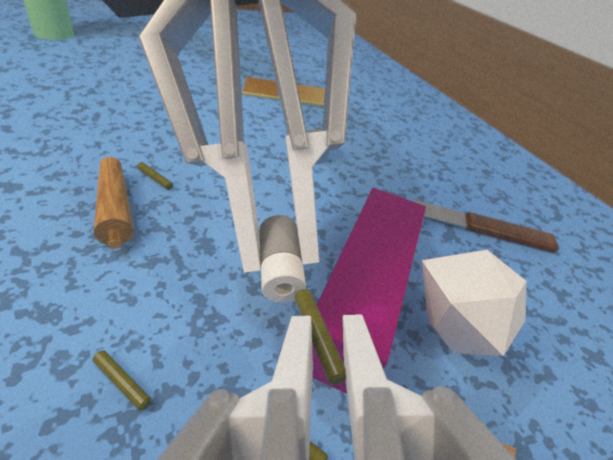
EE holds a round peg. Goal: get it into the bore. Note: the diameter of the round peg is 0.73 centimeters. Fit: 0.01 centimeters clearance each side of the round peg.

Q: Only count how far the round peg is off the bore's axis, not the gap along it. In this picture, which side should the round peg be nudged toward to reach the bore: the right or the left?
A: It should be nudged toward the left.
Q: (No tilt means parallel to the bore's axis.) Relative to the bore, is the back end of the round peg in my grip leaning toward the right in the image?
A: Yes
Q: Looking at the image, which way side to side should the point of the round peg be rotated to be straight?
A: Right
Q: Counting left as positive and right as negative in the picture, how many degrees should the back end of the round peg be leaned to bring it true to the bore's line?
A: 13°
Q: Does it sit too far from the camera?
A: Yes.
